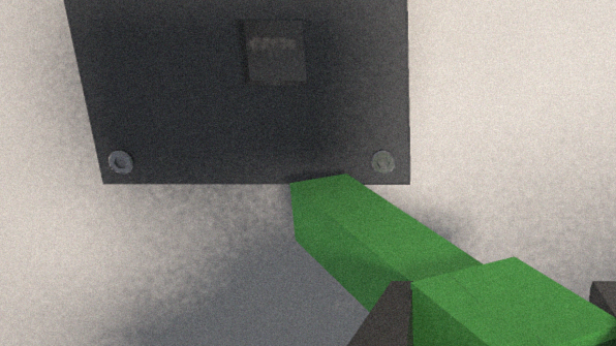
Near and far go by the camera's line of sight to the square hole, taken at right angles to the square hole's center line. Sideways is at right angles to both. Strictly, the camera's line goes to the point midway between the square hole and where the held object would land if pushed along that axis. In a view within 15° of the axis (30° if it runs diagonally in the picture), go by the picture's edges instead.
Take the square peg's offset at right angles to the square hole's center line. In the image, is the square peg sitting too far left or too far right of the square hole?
Right
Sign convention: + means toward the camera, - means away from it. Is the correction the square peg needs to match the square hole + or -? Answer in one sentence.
The correction is +.
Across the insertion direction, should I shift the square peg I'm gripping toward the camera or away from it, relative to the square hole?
I should shift it toward the camera.
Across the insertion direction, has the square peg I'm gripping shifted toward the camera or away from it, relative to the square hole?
It has shifted away from the camera.
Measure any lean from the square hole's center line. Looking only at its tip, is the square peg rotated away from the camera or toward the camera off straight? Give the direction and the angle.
Away from the camera, 19°
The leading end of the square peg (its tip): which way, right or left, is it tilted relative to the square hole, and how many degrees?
Left, 23°
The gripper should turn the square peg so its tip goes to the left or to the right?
So the tip goes to the right.
